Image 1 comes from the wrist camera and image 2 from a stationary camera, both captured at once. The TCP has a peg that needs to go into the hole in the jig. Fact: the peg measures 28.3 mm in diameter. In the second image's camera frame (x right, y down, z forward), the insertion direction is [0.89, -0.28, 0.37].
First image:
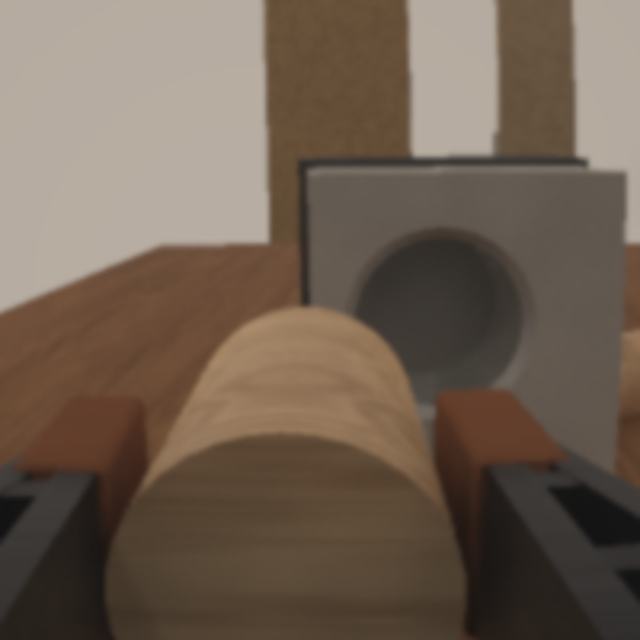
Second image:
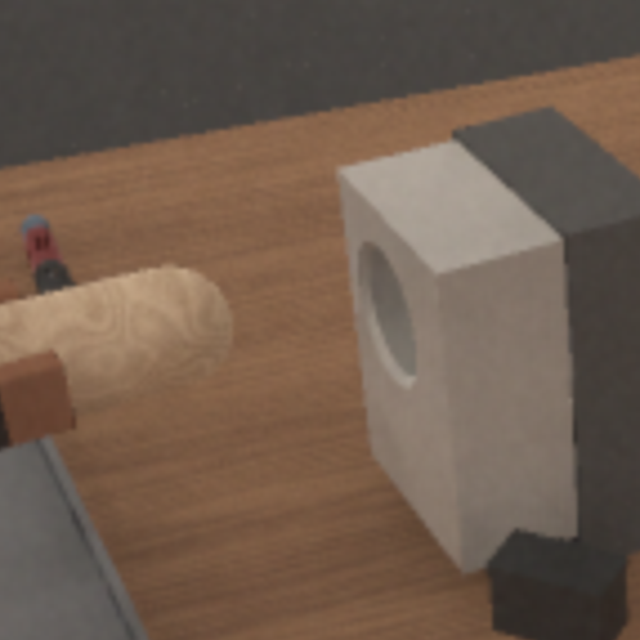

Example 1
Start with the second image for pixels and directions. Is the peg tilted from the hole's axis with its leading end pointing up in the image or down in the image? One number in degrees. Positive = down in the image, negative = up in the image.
1

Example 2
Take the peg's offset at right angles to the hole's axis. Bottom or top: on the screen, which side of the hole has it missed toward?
top

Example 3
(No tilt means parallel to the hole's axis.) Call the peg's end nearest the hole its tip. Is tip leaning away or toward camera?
toward

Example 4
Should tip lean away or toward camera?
away

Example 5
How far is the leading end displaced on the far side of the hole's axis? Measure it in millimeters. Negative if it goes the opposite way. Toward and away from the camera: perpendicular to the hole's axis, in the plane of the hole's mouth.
21.9

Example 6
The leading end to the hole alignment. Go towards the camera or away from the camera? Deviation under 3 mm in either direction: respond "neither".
Towards
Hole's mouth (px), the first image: [441, 325]
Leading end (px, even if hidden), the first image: [307, 388]
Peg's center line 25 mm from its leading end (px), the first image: [301, 441]
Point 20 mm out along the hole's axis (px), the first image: [459, 350]
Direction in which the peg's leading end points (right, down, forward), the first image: [0.08, -0.15, 0.99]
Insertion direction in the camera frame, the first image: [0.05, -0.15, 0.99]
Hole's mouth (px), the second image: [386, 314]
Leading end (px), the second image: [228, 313]
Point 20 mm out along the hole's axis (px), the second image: [303, 337]
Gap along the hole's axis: 29.8 mm
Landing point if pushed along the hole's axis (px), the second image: [349, 281]
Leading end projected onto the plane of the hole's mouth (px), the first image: [306, 344]

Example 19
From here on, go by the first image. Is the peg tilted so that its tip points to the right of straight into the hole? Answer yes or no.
yes
